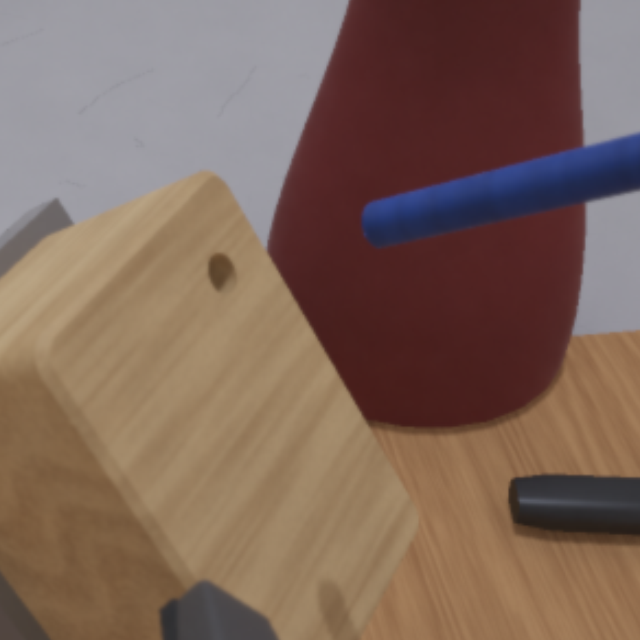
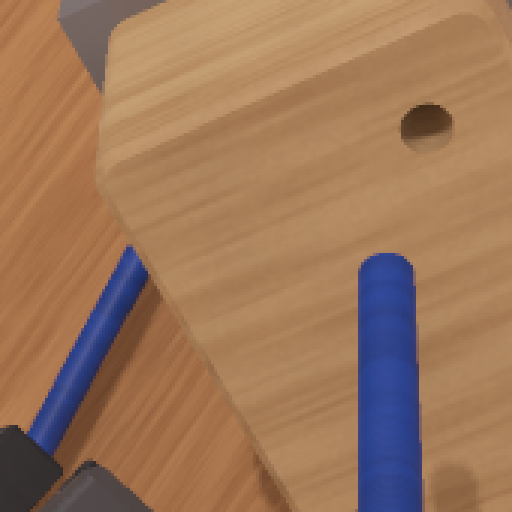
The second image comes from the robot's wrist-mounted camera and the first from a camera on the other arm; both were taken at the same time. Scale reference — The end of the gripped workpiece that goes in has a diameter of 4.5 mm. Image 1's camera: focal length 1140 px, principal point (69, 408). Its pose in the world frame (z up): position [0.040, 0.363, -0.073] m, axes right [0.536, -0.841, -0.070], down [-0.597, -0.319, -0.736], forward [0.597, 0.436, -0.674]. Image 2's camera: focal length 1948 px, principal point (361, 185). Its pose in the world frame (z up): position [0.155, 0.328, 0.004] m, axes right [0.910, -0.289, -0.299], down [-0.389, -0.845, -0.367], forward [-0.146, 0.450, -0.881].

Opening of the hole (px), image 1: (222, 273)
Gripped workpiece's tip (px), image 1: (374, 225)
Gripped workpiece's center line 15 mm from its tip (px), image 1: (518, 190)
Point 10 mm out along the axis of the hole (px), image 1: (291, 251)
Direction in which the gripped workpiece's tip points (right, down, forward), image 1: [-0.62, 0.07, 0.78]
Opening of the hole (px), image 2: (426, 128)
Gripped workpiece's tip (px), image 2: (386, 273)
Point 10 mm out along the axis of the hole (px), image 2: (437, 181)
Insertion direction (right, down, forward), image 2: [-0.07, -0.48, 0.87]
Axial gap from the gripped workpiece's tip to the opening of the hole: 0.024 m
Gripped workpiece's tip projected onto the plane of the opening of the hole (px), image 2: (365, 135)
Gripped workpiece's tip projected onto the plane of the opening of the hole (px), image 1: (193, 284)
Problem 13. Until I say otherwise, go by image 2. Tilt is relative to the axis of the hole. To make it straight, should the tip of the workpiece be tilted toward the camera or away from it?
The tip should be tilted 3.4° away from the camera.
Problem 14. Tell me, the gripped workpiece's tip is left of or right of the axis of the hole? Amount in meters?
0.006 m left
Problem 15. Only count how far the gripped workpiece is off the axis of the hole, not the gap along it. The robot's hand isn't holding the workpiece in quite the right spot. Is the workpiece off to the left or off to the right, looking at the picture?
It's off to the left.
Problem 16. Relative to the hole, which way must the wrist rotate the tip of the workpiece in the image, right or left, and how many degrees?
Left, 4.4 degrees
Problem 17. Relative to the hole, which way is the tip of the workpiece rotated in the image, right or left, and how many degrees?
Right, 4.4 degrees
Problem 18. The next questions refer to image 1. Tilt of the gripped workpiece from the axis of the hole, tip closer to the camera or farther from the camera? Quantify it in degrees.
4.1° farther
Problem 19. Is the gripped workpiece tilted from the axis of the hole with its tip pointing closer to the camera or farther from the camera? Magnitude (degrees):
4.1° farther
